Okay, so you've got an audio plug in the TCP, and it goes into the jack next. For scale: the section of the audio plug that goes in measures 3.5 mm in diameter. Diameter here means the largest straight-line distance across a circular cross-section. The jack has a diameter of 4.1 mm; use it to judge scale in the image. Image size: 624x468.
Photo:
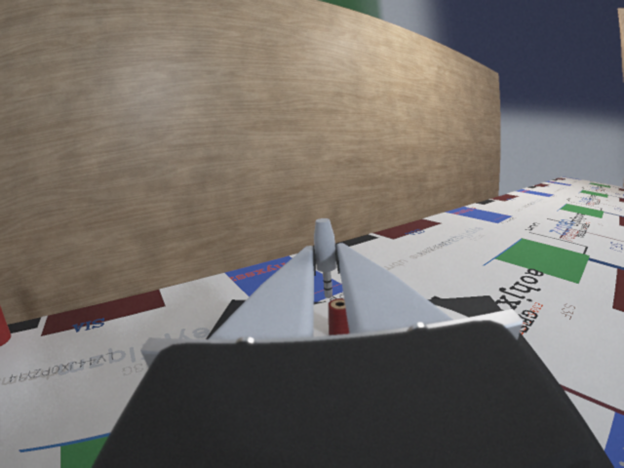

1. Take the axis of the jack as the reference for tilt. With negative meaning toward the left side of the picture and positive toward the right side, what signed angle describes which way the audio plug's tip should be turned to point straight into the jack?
-3°

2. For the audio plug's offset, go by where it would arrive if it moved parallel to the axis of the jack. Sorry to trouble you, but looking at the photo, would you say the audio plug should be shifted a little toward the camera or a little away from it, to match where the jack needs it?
toward

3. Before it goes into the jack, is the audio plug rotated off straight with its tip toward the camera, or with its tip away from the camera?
It's rotated with its tip away from the camera.

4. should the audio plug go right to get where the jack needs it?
yes

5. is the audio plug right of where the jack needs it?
no
